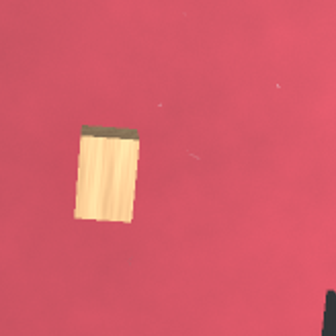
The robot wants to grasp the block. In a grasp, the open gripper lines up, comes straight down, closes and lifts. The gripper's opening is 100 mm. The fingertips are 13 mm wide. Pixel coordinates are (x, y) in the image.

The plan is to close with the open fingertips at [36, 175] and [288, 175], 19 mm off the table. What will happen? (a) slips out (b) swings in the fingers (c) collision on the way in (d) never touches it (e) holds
d
